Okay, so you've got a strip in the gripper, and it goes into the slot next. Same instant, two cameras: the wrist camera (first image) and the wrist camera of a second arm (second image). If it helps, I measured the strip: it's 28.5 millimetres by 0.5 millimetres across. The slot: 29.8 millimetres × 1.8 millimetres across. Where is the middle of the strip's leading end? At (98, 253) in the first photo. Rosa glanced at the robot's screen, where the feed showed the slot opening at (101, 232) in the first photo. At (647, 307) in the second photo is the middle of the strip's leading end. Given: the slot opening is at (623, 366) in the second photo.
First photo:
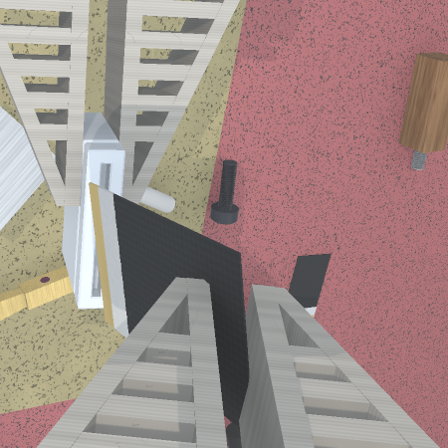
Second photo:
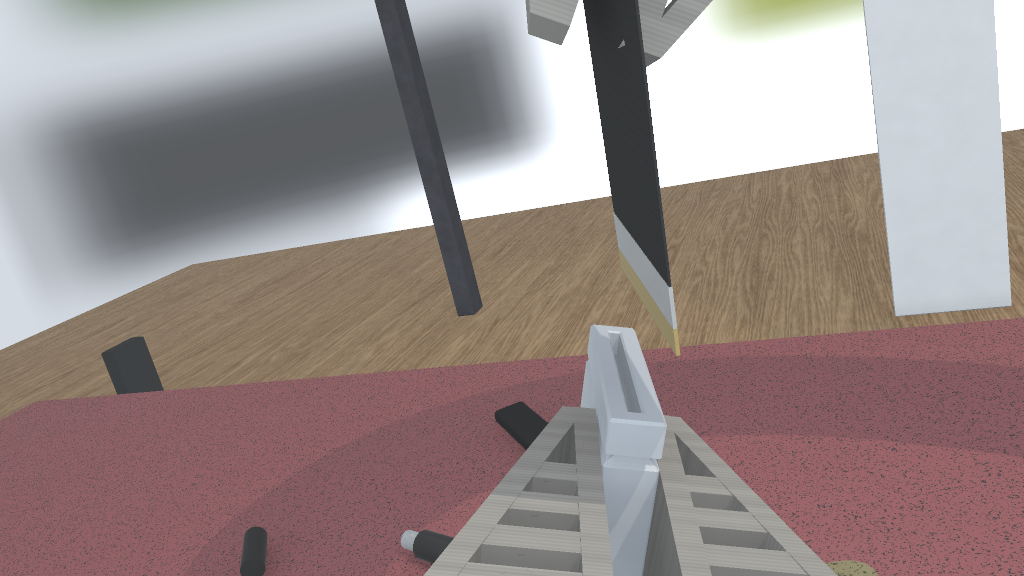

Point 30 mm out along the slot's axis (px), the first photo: (130, 306)
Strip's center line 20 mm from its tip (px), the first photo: (149, 285)
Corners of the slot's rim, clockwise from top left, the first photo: (101, 164), (110, 164), (100, 297), (92, 297)
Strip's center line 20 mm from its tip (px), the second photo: (630, 177)
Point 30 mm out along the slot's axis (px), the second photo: (652, 166)
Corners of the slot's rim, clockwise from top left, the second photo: (608, 331), (619, 332), (642, 412), (628, 410)
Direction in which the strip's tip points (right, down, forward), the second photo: [0.19, 0.88, 0.43]
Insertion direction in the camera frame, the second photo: [-0.09, 0.95, 0.30]
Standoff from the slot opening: 9.6 mm
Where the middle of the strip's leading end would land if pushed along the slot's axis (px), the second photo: (638, 368)
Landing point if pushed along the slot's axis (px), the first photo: (90, 232)
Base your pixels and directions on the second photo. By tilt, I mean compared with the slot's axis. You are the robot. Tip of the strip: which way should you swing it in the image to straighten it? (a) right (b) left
b
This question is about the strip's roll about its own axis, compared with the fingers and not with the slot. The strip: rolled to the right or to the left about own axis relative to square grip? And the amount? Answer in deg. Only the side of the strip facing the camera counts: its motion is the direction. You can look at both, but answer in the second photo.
13 degrees right
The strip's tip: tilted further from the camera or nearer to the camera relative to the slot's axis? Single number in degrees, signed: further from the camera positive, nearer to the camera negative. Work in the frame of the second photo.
+12
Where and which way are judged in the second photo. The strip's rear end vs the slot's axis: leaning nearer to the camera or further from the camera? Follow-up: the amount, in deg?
12 degrees nearer
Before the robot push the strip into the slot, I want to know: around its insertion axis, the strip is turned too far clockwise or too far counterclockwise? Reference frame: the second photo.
Too far counterclockwise
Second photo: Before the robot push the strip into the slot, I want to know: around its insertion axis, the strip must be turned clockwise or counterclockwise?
Clockwise
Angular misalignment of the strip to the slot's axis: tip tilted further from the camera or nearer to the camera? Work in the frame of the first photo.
Further
